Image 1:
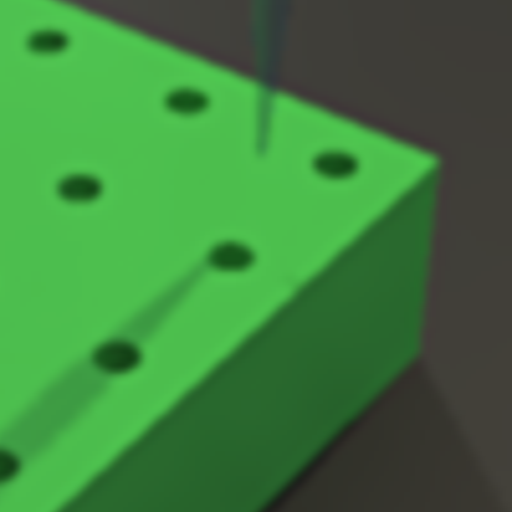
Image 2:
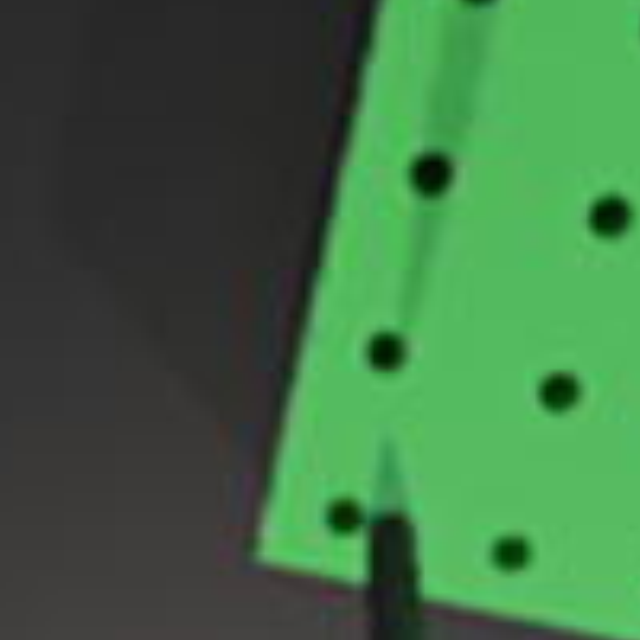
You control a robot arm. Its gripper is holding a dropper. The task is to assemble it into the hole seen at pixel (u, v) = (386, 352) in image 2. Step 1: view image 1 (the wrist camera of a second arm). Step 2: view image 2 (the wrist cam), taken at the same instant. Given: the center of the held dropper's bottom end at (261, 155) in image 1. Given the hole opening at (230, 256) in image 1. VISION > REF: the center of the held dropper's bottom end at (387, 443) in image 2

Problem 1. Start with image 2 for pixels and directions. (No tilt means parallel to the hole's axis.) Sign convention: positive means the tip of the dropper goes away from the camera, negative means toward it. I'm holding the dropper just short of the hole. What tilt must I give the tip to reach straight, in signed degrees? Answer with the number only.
2

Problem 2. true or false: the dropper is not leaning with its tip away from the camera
true

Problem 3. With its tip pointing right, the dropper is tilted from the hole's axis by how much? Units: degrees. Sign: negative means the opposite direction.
0

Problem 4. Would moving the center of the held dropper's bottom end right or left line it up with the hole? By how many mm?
Right, 0.9 mm

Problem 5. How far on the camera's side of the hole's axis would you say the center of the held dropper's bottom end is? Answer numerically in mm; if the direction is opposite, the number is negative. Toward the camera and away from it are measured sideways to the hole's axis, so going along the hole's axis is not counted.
-10.3

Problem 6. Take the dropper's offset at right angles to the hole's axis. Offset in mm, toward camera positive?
-10.3 mm

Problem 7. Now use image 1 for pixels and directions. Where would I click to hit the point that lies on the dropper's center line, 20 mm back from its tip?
(270, 26)

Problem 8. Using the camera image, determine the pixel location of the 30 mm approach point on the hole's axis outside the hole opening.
(237, 69)

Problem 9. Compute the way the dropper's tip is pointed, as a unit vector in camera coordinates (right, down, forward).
[0.00, 0.73, 0.68]

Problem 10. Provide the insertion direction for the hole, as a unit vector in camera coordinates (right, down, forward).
[0.02, 0.72, 0.70]

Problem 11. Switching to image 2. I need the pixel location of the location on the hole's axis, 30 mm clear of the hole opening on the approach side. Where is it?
(391, 413)

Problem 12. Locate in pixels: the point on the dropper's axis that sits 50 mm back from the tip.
(394, 593)

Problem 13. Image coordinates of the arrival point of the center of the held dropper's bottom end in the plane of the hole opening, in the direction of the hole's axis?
(385, 423)

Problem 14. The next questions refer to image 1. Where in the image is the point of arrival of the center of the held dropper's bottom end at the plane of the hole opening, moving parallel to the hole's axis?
(258, 213)

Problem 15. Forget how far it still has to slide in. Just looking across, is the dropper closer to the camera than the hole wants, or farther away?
farther away

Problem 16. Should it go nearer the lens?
Yes

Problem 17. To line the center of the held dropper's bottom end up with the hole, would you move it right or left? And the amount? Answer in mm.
Left, 3.5 mm

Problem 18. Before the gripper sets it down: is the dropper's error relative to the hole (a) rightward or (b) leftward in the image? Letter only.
a
